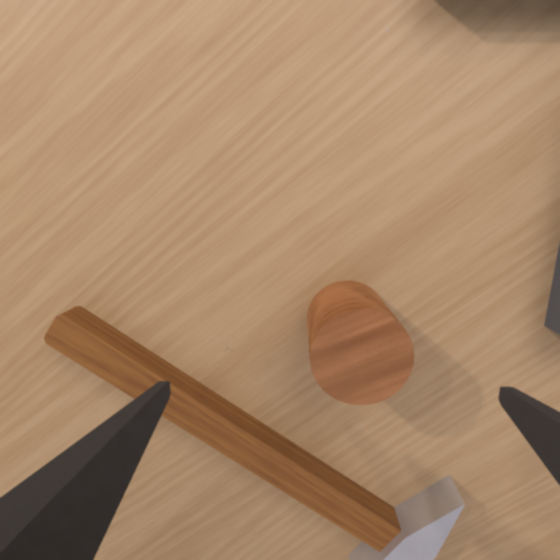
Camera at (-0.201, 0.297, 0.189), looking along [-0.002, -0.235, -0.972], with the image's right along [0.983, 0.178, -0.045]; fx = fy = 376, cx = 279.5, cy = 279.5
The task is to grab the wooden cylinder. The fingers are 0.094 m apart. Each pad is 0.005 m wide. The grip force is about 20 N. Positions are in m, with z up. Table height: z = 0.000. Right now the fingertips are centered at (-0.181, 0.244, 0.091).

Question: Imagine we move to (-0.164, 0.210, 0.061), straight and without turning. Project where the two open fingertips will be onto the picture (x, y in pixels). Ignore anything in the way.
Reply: (227, 434) and (473, 440)

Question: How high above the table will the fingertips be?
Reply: 0.061 m

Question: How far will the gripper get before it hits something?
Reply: All the way

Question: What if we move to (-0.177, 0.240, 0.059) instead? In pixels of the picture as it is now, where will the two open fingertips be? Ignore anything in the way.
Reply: (206, 357) and (460, 360)

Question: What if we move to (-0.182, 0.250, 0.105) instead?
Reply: (150, 395) and (532, 402)

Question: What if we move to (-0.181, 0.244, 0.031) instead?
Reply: (214, 319) and (427, 321)

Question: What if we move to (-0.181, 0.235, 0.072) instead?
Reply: (185, 382) and (461, 387)
